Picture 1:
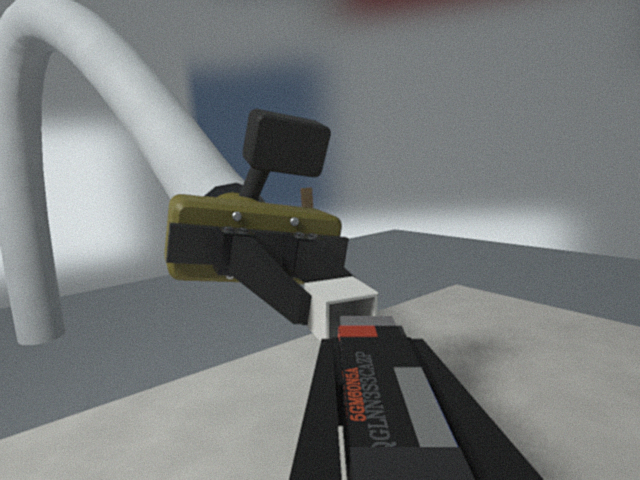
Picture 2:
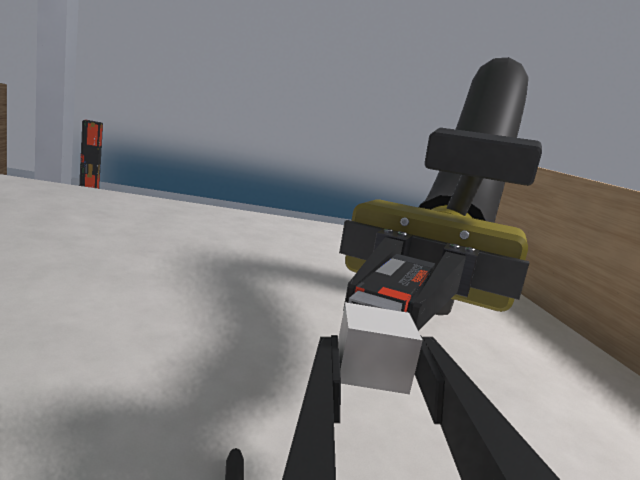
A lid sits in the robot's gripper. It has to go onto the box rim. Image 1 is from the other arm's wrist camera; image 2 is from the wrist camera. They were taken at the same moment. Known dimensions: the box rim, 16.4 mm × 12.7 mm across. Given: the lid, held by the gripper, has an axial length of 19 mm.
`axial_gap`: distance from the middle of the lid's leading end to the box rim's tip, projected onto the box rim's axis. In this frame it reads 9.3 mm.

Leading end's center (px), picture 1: (352,319)
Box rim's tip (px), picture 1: (365,334)
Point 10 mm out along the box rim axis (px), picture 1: (362,322)
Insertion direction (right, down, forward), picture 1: [0.00, 0.21, -0.98]
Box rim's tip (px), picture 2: (368,322)
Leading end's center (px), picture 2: (371,331)
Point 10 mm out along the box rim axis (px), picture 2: (359,332)
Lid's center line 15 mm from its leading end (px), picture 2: (377,354)
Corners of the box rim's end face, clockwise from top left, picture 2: (349,298), (395,311), (388,347), (343,332)
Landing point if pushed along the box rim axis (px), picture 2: (379,321)
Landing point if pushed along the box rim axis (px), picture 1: (354,330)
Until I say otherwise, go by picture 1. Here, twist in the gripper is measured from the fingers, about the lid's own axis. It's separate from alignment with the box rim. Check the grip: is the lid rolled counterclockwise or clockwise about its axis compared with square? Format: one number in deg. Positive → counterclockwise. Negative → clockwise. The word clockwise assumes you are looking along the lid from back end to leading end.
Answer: -10
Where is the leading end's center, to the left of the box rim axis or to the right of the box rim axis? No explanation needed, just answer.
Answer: Left
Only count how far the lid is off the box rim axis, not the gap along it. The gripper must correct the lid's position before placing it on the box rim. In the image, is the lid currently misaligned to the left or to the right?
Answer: To the left
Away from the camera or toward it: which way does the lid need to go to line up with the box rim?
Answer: away
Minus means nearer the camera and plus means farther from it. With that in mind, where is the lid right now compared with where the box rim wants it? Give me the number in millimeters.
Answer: -2.1 mm
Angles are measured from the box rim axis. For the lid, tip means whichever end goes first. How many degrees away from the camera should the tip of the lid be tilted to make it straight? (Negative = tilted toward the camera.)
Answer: -6°
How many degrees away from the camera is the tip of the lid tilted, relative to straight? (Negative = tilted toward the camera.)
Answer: 6°
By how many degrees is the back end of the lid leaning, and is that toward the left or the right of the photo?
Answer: 22°, toward the left.
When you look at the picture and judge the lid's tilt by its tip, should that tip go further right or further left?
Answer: The tip should go further left.
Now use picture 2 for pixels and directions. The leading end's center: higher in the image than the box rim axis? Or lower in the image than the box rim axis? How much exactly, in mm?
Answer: Higher, 0.7 mm
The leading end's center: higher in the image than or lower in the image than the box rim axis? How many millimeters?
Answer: Higher, 0.7 mm
